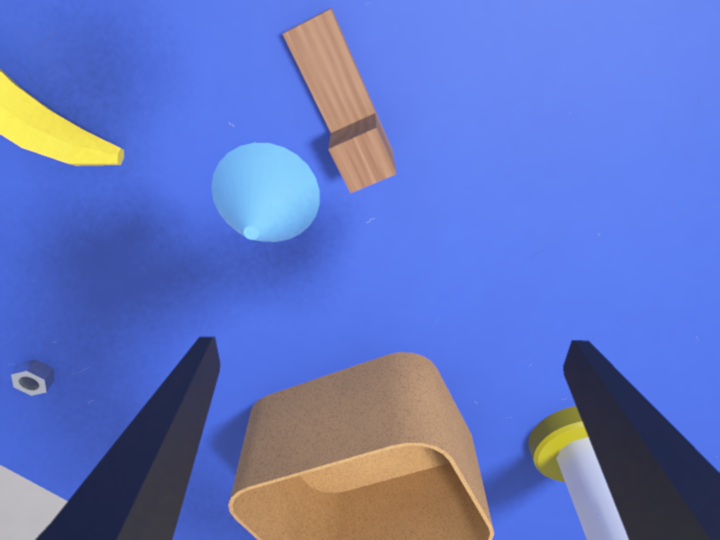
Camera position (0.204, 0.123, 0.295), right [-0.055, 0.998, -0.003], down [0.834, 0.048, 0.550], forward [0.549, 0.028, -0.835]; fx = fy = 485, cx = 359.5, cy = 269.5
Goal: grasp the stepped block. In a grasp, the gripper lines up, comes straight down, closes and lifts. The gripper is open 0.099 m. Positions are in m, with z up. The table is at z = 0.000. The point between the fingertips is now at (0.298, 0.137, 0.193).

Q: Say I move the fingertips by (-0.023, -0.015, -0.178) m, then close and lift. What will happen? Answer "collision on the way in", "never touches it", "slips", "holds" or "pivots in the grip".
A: slips

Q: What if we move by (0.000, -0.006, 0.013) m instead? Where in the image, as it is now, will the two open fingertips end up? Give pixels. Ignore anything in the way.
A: (181, 384) and (561, 388)

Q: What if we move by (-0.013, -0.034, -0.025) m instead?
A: (122, 259) and (442, 262)

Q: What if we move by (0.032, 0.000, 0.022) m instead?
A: (210, 487) and (561, 490)

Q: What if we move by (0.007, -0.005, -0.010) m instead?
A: (211, 344) and (532, 347)

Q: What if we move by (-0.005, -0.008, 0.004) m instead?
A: (183, 345) and (548, 348)

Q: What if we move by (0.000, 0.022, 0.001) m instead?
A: (295, 354) and (643, 358)

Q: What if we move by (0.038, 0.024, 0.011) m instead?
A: (300, 469) and (621, 472)

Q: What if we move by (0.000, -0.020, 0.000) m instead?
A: (147, 347) and (497, 350)
